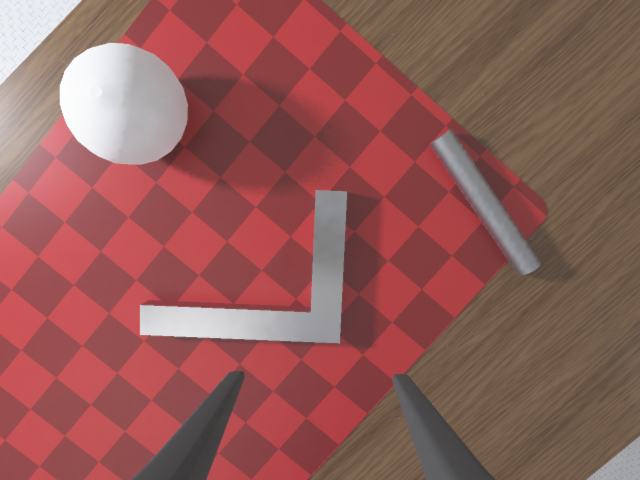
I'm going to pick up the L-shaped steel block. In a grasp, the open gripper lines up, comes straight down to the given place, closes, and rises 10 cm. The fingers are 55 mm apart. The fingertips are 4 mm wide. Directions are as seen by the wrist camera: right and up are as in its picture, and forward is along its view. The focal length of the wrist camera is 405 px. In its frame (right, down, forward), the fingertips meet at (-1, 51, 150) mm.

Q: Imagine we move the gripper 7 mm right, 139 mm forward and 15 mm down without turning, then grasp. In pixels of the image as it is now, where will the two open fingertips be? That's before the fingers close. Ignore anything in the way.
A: (290, 331) and (367, 332)

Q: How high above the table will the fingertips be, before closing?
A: 6 mm

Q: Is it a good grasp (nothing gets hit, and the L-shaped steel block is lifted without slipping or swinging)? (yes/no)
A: no

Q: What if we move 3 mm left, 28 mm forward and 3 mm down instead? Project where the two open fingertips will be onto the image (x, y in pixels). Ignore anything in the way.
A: (249, 362) and (375, 364)

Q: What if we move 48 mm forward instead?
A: (262, 342) and (375, 344)
